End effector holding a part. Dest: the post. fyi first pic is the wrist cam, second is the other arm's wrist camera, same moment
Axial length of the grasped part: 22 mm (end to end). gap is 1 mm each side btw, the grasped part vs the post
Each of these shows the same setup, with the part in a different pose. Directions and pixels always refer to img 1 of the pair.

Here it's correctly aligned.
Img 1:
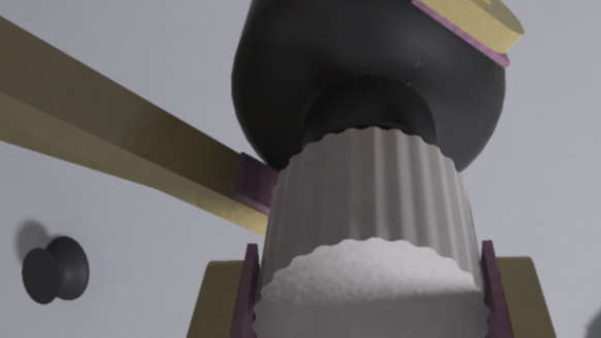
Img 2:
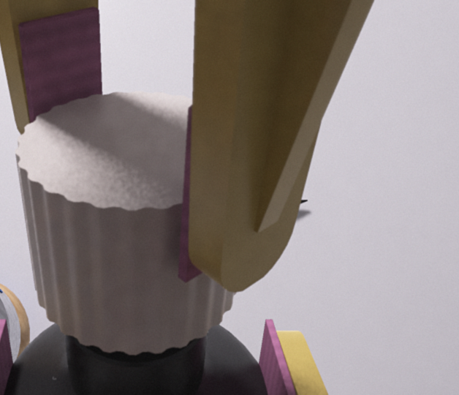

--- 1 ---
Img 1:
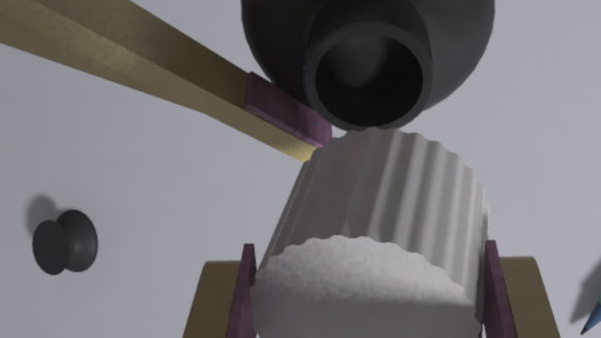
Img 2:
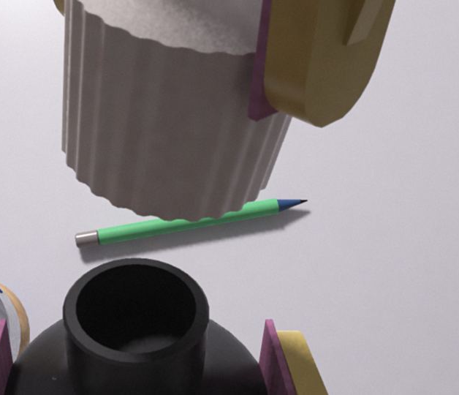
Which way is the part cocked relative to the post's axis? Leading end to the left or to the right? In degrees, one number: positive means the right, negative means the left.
11
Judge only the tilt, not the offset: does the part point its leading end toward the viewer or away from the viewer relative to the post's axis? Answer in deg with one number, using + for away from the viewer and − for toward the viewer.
0
